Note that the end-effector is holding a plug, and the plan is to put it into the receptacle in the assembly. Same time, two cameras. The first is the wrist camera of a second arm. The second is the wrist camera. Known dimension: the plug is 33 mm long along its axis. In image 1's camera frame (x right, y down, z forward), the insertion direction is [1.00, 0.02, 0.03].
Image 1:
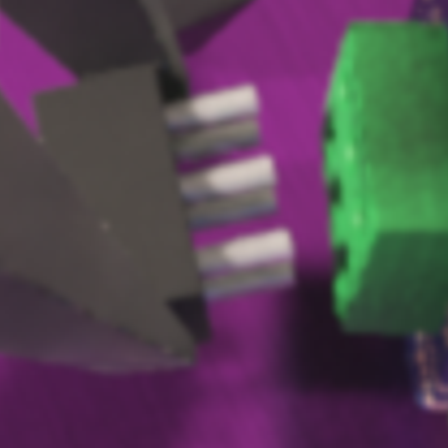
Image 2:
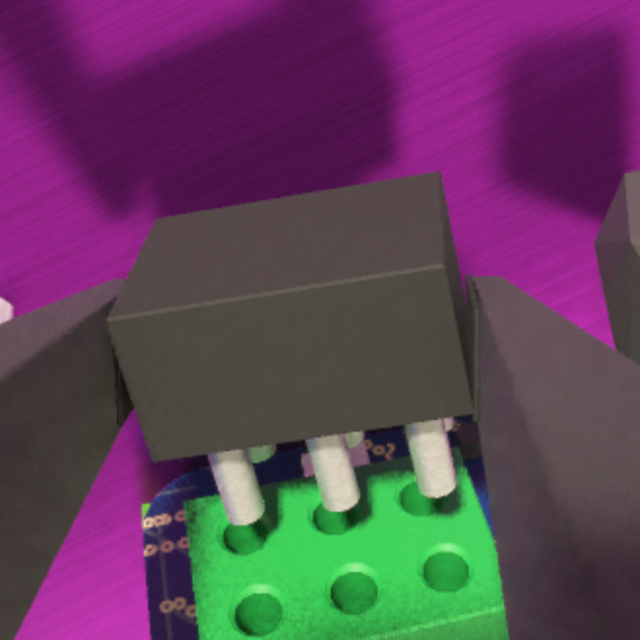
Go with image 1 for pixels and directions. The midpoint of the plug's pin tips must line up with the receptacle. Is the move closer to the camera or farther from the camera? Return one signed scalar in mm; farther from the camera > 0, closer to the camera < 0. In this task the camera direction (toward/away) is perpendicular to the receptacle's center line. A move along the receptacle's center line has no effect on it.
-4.6
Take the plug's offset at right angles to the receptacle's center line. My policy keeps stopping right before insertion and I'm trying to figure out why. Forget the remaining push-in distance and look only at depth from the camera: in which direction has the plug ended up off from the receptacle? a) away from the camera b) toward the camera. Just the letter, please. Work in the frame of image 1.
a
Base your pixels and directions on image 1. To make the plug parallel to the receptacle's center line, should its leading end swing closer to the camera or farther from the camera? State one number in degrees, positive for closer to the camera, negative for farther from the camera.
-6
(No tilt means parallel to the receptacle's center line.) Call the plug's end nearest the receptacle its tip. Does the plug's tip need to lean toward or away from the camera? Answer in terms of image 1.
It needs to lean away from the camera.
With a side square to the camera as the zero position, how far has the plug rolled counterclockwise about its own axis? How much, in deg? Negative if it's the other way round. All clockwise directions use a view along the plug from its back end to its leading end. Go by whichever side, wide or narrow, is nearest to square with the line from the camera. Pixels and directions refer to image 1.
+21
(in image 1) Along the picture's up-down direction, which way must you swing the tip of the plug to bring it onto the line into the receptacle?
Downward
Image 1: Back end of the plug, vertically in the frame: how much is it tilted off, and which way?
14°, down
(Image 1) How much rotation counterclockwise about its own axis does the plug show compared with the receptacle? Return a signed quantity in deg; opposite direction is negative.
-14
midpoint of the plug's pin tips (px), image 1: [273, 186]
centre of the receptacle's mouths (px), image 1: [344, 176]
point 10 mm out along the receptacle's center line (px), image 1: [278, 174]
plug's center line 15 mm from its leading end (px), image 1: [177, 207]
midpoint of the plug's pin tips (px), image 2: [344, 467]
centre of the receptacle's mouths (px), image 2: [343, 549]
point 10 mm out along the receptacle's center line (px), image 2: [341, 497]
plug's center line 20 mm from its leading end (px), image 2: [310, 334]
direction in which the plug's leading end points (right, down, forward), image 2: [0.18, 0.90, 0.39]
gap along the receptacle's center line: 10.0 mm
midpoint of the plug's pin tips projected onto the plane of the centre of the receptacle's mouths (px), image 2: [346, 518]
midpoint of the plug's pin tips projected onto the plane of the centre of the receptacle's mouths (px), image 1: [338, 187]
